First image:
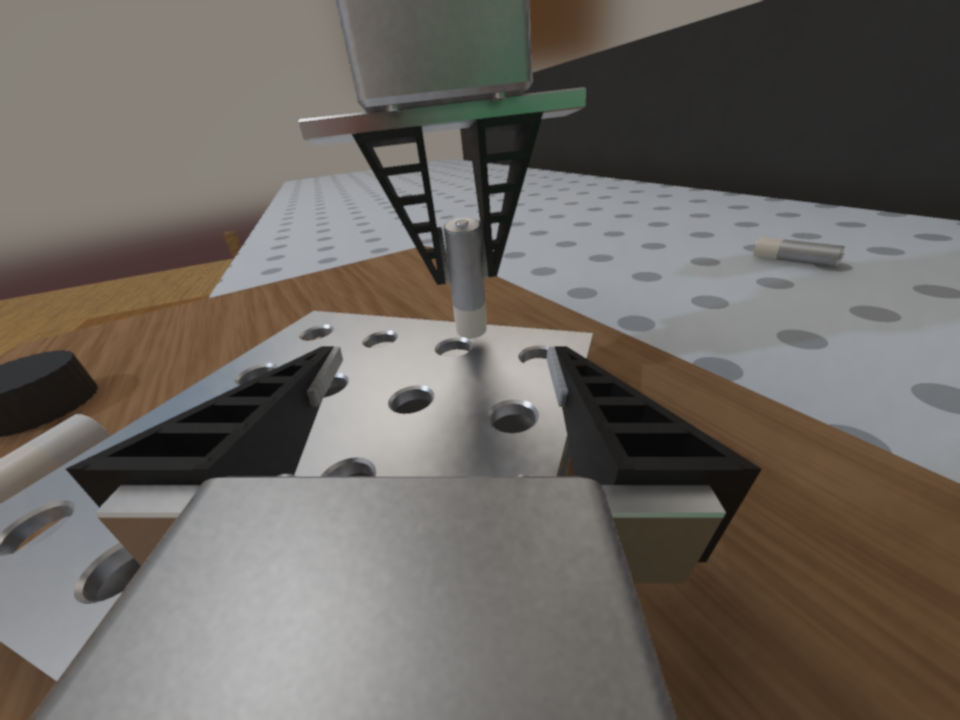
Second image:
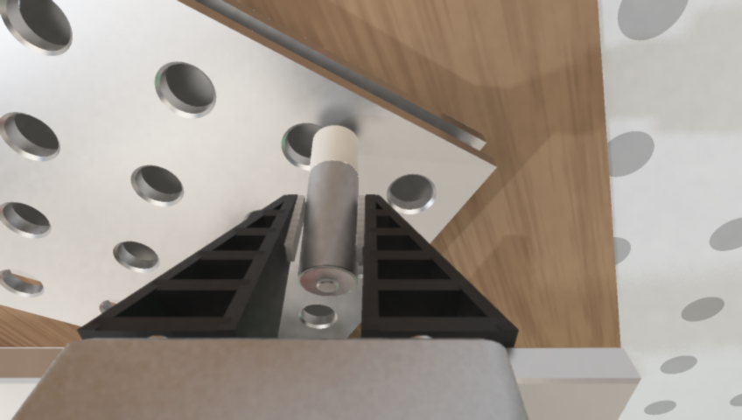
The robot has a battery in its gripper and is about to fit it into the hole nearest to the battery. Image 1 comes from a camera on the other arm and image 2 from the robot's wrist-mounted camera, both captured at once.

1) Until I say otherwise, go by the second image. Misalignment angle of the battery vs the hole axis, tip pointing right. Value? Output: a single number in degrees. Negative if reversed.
-2.8
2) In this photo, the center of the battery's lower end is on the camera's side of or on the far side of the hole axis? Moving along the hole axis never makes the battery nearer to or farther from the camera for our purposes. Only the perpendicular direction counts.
camera's side
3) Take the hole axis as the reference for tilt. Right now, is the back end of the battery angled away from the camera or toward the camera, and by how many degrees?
Away from the camera, 10.5 degrees
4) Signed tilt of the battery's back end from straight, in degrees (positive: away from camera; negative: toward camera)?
+10.5°
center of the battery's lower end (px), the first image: [471, 329]
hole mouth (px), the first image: [453, 346]
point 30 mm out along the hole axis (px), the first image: [444, 284]
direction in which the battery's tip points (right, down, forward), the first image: [0.06, 0.74, 0.67]
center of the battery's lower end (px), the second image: [336, 142]
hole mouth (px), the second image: [308, 147]
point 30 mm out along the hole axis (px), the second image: [296, 203]
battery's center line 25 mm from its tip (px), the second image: [332, 203]
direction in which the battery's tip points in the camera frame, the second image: [-0.01, -0.76, 0.65]
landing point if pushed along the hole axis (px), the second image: [336, 135]
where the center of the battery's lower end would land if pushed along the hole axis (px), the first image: [472, 339]
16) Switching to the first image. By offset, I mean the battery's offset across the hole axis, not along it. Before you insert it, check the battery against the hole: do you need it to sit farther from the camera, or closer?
Closer
